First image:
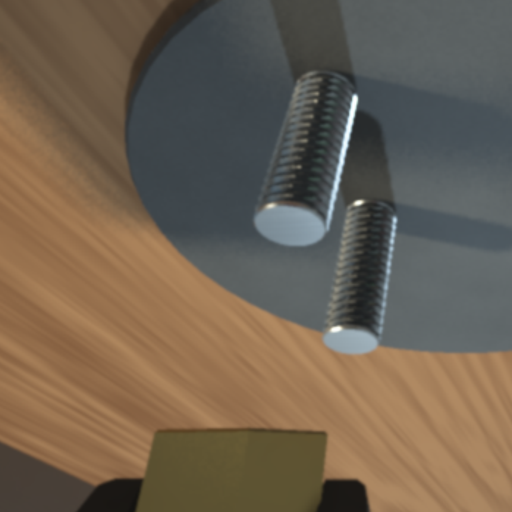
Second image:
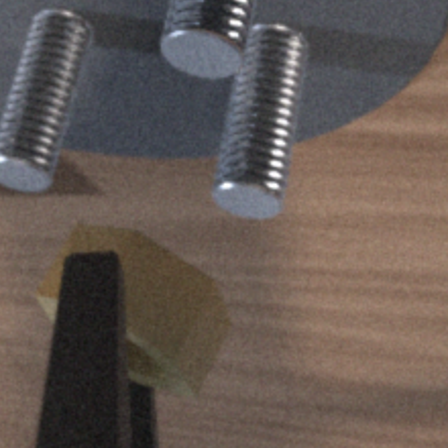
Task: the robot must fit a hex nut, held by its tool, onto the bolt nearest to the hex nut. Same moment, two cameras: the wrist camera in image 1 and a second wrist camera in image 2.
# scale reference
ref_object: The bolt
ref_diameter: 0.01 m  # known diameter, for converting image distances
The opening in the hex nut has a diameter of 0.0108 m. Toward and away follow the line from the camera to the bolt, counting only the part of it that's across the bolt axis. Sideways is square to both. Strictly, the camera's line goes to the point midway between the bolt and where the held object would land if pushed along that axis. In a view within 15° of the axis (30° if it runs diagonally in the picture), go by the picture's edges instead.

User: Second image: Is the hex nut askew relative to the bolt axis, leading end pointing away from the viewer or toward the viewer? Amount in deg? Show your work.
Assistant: If it were straight, the hex nut would be seen about 69° from end-on
It's seen about 73° from end-on
Its rear end leans 73 - 69 = 4° away from the viewer, so its leading end points toward the viewer
So: 4° toward

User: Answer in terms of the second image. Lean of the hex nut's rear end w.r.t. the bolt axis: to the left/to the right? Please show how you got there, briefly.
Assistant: Leading end at [155, 270]
10 mm back along its center line: [107, 360]
If it were straight, that would be at [133, 369]
The difference has a component of 27.8 px to the left
At about 10.43 px/mm, that's 27.8 / 10.43 = 2.7 mm
Its rear end leans asin(2.7 / 10) = 16° that way, so its leading end points to the right
So: left

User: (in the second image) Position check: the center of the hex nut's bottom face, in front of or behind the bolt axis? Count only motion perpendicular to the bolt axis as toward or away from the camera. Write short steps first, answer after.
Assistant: The second image: leading end at [155, 270], bolt at [201, 56]
The first image: leading end at [241, 432], bolt at [290, 226]
Let g be the gap along the axis, d the offset away from the second image's camera, and s the offset to the right in the second image
s ≈ 0.1 mm
In the second image it looks 22.0 mm out along the axis: 0.86 g + 0.51 d = 22.0
In the first image it looks 0.7 mm across the axis (right is positive): 0.99 d - 0.16 s = 0.7
Solving: g = 25.2 mm, d = 0.7 mm
So: behind
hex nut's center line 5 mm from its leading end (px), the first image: [231, 490]
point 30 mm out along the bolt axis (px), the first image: [219, 486]
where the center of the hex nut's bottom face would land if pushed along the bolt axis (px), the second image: [202, 60]
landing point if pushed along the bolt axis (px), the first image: [296, 226]
